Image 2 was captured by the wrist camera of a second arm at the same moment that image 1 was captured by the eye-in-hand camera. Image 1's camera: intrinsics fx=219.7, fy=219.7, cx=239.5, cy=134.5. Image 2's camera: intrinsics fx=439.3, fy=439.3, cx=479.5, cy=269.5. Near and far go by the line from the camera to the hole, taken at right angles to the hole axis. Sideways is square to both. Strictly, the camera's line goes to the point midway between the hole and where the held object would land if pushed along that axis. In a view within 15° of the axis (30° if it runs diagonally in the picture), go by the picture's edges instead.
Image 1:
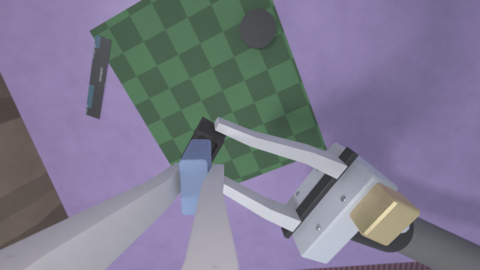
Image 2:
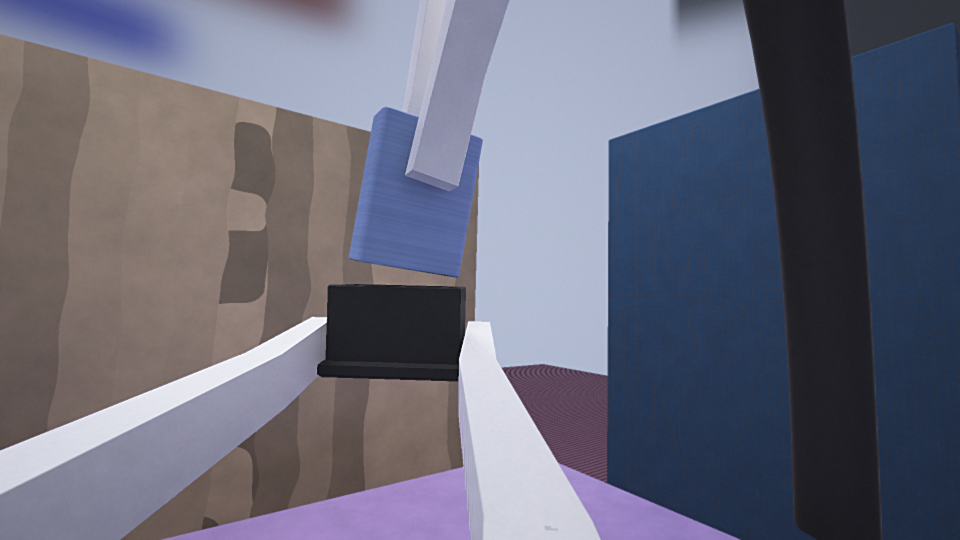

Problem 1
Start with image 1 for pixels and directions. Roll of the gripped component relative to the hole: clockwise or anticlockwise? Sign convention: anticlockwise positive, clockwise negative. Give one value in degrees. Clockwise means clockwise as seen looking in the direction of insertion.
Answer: 29
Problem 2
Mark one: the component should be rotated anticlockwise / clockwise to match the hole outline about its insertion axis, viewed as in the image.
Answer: clockwise
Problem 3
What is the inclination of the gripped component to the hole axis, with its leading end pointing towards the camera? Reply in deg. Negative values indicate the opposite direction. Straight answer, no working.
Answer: -8
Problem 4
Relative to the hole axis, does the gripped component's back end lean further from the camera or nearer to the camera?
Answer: nearer
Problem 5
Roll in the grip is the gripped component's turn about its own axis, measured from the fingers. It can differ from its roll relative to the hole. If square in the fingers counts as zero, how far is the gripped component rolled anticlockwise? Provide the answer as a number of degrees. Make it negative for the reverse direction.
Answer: 1
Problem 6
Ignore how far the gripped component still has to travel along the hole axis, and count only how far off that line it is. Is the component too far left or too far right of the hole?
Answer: right
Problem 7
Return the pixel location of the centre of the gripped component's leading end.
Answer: [201, 160]
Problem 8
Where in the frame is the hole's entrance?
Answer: [199, 157]
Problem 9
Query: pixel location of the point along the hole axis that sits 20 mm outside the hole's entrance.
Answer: [193, 171]
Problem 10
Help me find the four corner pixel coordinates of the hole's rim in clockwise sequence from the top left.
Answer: [199, 133], [218, 144], [198, 178], [180, 169]
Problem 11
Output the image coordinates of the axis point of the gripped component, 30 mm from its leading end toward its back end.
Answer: [196, 179]
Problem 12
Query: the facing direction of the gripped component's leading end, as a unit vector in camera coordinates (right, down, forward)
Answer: [-0.08, -0.22, 0.97]
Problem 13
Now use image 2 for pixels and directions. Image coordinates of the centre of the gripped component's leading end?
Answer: [404, 268]
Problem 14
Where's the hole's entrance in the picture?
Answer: [401, 285]
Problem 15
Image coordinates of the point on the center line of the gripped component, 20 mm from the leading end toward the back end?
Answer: [416, 197]
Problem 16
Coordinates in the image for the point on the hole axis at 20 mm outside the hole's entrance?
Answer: [403, 214]
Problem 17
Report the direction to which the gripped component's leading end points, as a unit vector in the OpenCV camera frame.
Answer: [-0.17, 0.98, 0.00]
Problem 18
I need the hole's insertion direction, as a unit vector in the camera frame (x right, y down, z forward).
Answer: [-0.02, 1.00, -0.02]
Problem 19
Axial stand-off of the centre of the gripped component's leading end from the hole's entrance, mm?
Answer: 5 mm
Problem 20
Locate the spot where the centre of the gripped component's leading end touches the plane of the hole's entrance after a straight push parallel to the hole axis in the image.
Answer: [403, 285]
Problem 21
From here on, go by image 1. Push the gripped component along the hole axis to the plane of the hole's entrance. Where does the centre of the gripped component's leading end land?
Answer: [202, 157]
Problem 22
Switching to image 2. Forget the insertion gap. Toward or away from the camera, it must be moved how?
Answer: Away from the camera
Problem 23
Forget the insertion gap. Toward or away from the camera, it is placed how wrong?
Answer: Too much toward the camera
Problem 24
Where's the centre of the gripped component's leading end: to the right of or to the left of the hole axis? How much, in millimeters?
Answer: right, 1 mm
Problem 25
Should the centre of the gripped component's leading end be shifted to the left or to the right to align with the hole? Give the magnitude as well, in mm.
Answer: left, 1 mm
